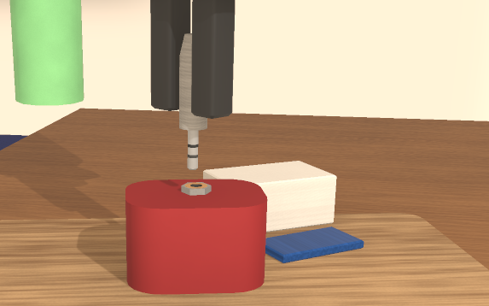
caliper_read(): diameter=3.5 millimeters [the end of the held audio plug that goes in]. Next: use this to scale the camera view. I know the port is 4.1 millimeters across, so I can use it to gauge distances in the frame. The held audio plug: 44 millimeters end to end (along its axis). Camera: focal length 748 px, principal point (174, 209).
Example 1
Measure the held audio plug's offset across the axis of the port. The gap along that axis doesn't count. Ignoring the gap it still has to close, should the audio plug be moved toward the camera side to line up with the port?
No

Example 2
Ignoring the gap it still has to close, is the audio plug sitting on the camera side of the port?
Yes

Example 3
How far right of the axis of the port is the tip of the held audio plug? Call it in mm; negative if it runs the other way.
-1
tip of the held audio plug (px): (192, 169)
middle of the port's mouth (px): (196, 185)
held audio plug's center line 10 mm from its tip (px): (192, 139)
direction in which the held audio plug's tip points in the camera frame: [0.00, 0.96, 0.29]
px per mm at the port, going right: 2.9
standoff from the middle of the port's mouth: 6 mm
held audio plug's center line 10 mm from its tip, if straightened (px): (192, 139)
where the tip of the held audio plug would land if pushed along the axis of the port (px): (192, 187)
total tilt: 0°
